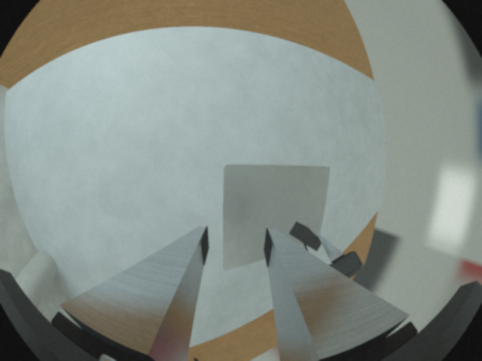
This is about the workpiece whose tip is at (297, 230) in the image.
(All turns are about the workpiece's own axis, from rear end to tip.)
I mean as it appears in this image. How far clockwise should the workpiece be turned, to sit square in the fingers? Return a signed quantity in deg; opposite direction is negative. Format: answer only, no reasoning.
31
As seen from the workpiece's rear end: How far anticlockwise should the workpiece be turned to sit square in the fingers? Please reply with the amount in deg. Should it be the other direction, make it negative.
31
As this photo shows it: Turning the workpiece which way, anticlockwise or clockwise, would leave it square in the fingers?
clockwise
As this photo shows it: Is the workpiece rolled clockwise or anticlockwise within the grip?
anticlockwise
